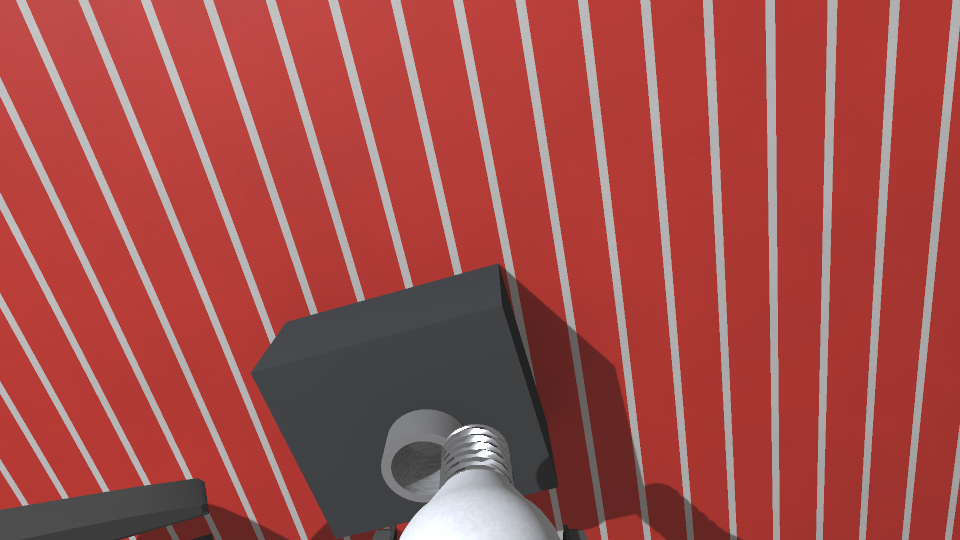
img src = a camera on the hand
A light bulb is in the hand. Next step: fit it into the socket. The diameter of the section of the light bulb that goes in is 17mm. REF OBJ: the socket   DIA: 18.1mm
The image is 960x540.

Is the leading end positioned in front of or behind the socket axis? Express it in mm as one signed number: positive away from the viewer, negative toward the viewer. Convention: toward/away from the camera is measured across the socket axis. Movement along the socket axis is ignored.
-14

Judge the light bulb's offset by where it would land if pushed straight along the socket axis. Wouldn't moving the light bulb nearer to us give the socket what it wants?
No

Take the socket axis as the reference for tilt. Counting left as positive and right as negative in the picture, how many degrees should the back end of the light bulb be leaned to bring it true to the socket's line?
1.8°

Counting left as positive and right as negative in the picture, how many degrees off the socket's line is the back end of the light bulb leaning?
-1.8°
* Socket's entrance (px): (424, 468)
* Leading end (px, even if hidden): (475, 450)
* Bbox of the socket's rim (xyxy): [391, 441, 457, 494]
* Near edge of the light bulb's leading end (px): (477, 424)
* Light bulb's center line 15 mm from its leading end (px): (476, 494)
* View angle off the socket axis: 40.9 deg
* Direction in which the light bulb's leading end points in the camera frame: [-0.03, -0.35, 0.94]
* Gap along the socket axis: 9 mm
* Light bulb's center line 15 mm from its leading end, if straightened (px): (474, 495)
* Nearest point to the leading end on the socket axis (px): (421, 493)
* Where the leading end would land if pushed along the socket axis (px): (475, 427)
